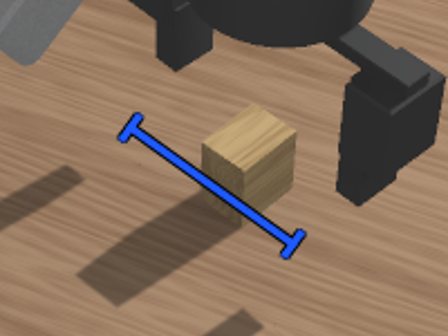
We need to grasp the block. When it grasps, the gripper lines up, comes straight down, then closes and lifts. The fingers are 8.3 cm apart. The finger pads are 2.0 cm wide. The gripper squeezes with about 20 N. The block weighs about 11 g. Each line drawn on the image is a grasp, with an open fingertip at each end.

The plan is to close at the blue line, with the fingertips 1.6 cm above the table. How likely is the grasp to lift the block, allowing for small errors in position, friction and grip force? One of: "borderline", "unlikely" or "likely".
likely
